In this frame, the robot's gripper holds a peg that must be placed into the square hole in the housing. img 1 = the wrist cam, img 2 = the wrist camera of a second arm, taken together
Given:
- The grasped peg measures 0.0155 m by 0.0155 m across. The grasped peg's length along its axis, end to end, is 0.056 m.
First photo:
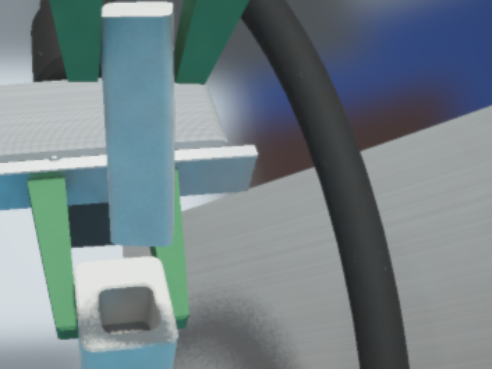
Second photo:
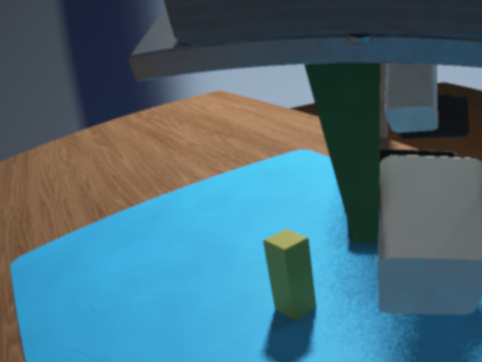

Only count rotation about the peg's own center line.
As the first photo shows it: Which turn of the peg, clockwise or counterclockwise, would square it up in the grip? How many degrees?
counterclockwise, 10 deg
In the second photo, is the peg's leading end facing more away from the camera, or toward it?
toward
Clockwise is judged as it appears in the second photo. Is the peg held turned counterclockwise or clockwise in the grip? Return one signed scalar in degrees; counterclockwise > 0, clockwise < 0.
10
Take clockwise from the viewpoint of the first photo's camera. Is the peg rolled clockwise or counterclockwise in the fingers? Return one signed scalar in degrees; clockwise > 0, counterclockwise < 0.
10
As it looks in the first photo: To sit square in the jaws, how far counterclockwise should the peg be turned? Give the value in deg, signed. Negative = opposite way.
10
